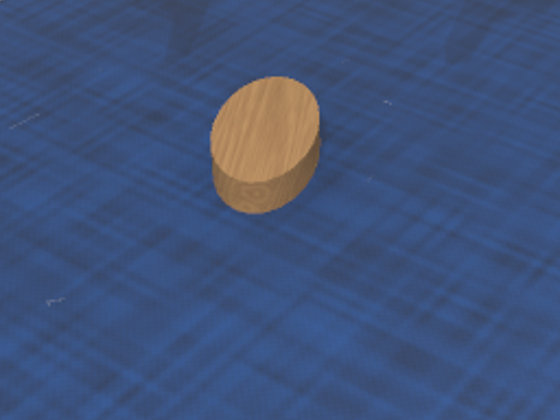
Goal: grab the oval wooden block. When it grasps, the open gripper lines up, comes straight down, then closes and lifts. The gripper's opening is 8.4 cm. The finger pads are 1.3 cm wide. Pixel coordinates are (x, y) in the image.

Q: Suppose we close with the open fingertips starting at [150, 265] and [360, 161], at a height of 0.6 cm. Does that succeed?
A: No.
